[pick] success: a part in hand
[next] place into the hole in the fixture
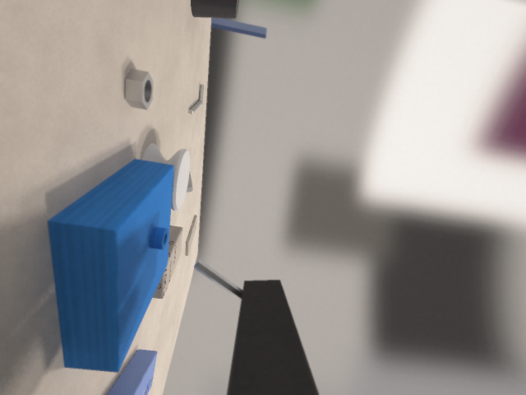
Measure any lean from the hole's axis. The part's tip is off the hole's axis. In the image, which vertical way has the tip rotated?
Up
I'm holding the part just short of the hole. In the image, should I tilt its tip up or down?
Down
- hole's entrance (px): (165, 239)
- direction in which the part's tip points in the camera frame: [-0.75, -0.62, -0.23]
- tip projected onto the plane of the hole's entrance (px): (164, 259)
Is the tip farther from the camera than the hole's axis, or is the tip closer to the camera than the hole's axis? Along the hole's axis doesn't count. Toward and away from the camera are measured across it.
farther
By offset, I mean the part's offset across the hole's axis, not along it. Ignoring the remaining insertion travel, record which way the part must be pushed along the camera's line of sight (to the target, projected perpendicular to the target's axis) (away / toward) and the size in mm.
Toward, 7 mm
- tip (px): (196, 263)
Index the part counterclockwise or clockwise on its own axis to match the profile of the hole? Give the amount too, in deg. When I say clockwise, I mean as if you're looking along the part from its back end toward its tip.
Unclear from this view: probably between 18 degrees clockwise and 27 degrees counterclockwise. A closer look or another angle would help.
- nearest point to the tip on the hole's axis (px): (198, 243)
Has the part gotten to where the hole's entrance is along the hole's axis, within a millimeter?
no
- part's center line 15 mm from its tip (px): (223, 282)
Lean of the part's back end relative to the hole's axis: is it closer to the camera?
no
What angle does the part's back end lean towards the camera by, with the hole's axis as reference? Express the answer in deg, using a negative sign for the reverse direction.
-17
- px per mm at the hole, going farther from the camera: 0.5
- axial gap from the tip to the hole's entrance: 13 mm
